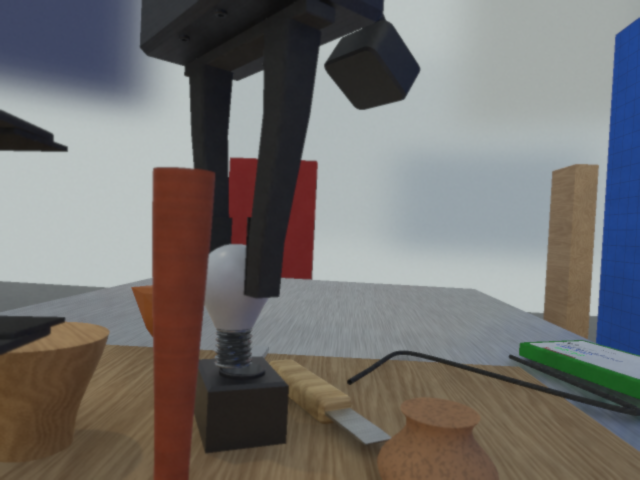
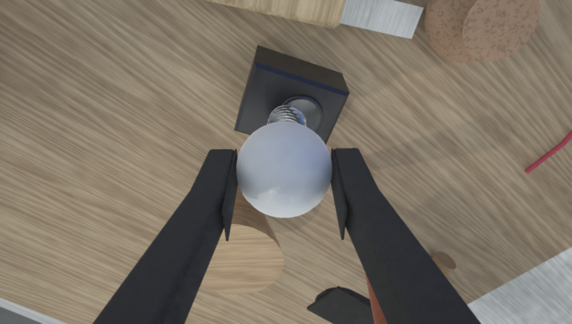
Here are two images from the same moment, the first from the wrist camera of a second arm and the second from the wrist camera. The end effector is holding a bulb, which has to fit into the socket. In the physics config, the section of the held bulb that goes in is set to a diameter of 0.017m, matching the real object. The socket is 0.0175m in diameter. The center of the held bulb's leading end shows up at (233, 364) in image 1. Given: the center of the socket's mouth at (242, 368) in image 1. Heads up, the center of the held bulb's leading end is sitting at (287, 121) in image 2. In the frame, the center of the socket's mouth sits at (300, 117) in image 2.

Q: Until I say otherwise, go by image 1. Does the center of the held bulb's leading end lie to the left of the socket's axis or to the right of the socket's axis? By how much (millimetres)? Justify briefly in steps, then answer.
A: Leading end at (233, 364), socket at (242, 368)
Gap along the axis ≈ 0.4 mm
Pushed straight in, it lands at (233, 365)
Its miss has a component of 9.5 px to the left
Scale that way ≈ 2.26 px/mm
Offset = 9.5 / 2.26 = 4.2 mm
Final answer: Left, 4.2 mm
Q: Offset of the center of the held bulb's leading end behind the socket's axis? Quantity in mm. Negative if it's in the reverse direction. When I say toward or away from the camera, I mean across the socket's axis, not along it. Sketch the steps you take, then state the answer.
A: Image 1: leading end at (233, 364), socket at (242, 368)
Image 2: leading end at (287, 121), socket at (300, 117)
Let g be the gap along the axis, d the offset away from image 1's camera, and s the offset to the right in image 1
s ≈ -4.2 mm
In image 1 it looks 1.7 mm out along the axis: 0.96 g + 0.29 d = 1.7
In image 2 it looks -6.0 mm across the axis (right is positive): -0.8 d + 0.6 s = -6.0
Solving: g = 0.5 mm, d = 4.4 mm
Final answer: 4.4
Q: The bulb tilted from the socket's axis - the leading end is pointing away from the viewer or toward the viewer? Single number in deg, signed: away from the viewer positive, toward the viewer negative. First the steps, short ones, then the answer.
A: If it were straight, the bulb would be seen about 74° from end-on
It's seen about 76° from end-on
Its back end leans 76 - 74 = 2° away from the viewer, so its leading end points toward the viewer
Final answer: -2
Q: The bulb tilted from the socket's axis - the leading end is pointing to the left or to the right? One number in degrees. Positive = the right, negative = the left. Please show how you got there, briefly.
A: Leading end at (233, 364)
50 mm back along its center line: (236, 253)
If it were straight, that would be at (238, 253)
The difference has a component of 2.2 px to the left
At about 2.25 px/mm, that's 2.2 / 2.25 = 1.0 mm
Its back end leans asin(1.0 / 50) = 1° that way, so its leading end points to the right
Final answer: 1
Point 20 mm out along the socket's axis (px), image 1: (244, 323)
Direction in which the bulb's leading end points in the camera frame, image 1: [-0.03, 1.00, -0.01]
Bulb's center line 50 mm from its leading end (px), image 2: (283, 191)
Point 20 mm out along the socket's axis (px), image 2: (302, 140)
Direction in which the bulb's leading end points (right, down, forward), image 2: [0.03, -0.55, 0.83]
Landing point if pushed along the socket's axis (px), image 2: (287, 120)
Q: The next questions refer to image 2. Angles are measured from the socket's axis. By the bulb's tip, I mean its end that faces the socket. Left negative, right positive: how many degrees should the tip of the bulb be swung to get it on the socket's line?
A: -2°
